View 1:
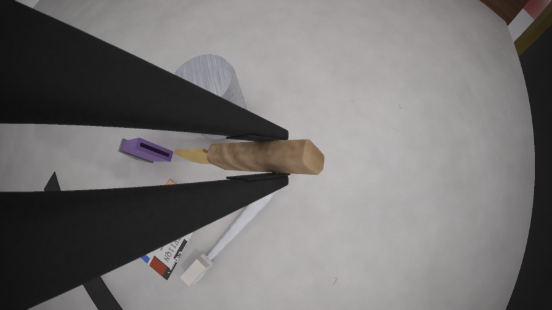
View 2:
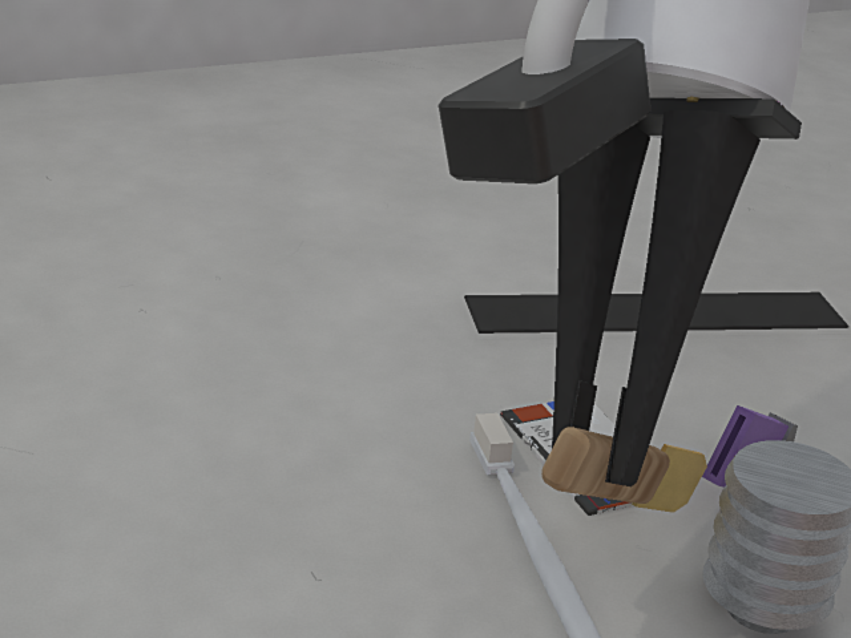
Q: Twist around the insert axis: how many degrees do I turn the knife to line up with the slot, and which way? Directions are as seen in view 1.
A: 2°, counterclockwise

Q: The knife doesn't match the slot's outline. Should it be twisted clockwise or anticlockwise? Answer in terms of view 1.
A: anticlockwise

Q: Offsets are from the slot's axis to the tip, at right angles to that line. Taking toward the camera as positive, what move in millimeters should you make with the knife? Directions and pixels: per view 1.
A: 16.3 mm

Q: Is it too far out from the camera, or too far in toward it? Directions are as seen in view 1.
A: Too far out from the camera, 16.3 mm.

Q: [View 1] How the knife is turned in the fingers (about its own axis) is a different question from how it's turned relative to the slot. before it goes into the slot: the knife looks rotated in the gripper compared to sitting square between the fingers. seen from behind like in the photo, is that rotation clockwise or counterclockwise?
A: clockwise

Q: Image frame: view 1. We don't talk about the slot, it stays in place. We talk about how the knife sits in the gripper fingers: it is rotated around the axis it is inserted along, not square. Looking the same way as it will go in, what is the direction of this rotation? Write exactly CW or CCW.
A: CW

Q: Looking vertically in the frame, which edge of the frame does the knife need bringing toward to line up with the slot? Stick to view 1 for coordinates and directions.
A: The top edge
